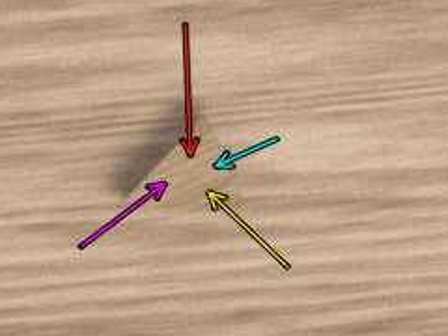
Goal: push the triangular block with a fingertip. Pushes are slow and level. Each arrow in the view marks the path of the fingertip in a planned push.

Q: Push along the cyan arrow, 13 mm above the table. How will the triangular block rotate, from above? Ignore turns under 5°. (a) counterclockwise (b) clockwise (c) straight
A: c
